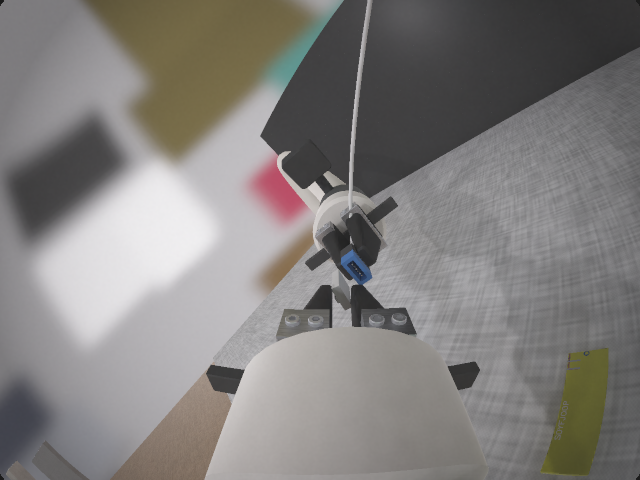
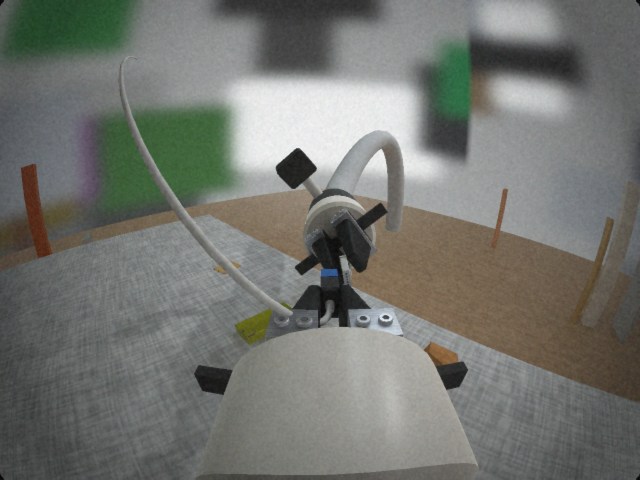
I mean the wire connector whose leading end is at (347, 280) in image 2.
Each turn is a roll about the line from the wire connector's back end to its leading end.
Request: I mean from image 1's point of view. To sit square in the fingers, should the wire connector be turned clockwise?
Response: Yes
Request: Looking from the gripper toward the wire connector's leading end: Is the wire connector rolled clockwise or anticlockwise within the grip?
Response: Anticlockwise
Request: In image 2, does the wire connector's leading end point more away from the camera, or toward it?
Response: Toward
